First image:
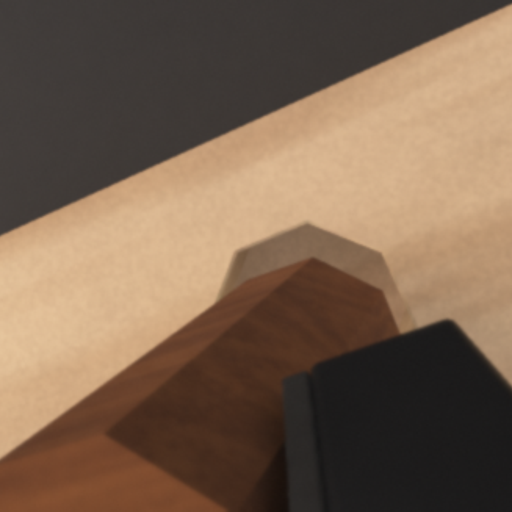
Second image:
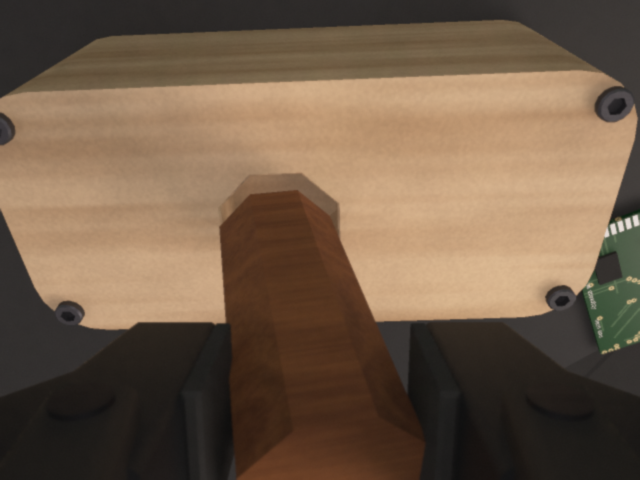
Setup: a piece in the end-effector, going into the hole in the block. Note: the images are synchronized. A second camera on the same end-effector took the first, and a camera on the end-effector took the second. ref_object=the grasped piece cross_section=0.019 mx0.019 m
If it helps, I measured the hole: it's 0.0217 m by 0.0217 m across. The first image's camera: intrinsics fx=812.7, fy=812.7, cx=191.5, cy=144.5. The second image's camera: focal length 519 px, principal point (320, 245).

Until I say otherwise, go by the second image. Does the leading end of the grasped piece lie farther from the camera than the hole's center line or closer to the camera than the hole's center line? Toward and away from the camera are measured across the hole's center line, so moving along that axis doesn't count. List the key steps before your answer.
The second image: tip at (276, 240), hole at (280, 227)
The first image: tip at (313, 351), hole at (309, 324)
Let g be the gap along the axis, d the offset away from the second image's camera, and s the offset to the right in the second image
s ≈ -0.4 mm
In the second image it looks 2.4 mm out along the axis: 0.53 g + 0.85 d = 2.4
In the first image it looks 2.6 mm out along the axis: 0.21 g - 0.85 d + 0.49 s = 2.6
Solving: g = 7.0 mm, d = -1.6 mm
So: Closer

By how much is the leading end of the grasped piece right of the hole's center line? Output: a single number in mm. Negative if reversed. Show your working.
Tip at (276, 240), hole at (280, 227)
Gap along the axis ≈ 7.0 mm
Pushed straight in, it lands at (279, 220)
Its miss has a component of 2.4 px left
Scale that way ≈ 5.36 px/mm
Offset = 2.4 / 5.36 = 0.4 mm
So: -0.4

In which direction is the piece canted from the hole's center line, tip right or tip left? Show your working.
Tip at (276, 240)
30 mm back along its center line: (305, 363)
If it were straight, that would be at (260, 369)
The difference has a component of 44.7 px right
At about 7.86 px/mm, that's 44.7 / 7.86 = 5.7 mm
Its tail end leans asin(5.7 / 30) = 11° that way, so its tip points left
So: Left

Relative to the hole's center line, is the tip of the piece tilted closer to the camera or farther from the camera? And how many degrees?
2 degrees farther

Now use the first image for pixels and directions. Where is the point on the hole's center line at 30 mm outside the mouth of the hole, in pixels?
(286, 401)

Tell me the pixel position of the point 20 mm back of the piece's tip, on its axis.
(257, 424)

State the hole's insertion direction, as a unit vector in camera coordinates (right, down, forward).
[0.20, 0.01, 0.98]

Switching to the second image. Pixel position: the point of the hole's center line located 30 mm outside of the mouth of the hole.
(267, 339)

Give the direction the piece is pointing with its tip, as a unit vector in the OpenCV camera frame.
[-0.20, -0.53, 0.82]

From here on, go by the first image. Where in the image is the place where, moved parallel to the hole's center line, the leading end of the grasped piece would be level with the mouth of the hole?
(316, 337)

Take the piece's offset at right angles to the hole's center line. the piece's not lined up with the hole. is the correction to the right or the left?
to the left

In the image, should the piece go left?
Yes
